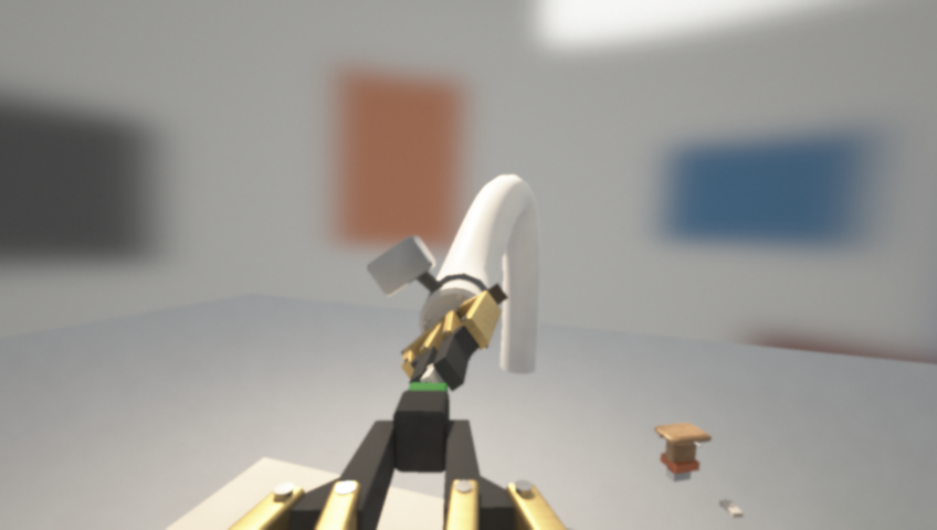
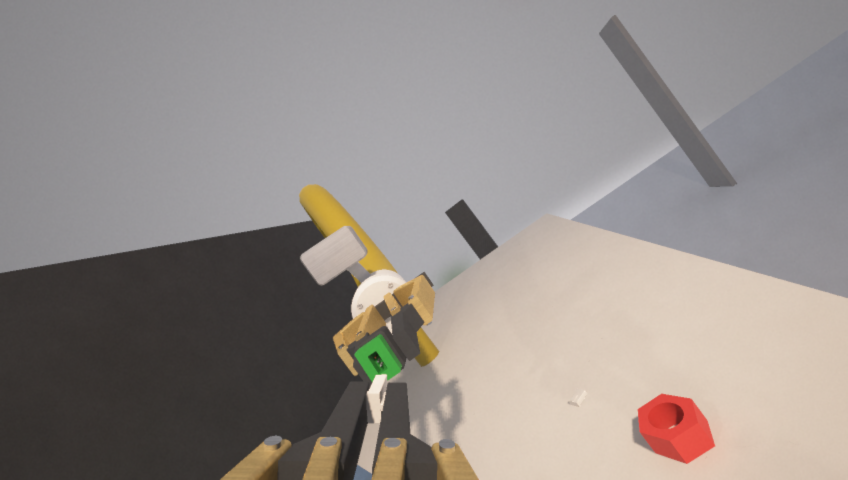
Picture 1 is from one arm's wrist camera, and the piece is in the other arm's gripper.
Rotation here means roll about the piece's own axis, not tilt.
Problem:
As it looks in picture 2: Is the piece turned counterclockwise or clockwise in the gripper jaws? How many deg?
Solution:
Counterclockwise, 6°
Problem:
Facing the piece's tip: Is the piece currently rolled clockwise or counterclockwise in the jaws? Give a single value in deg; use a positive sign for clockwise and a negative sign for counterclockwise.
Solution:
6
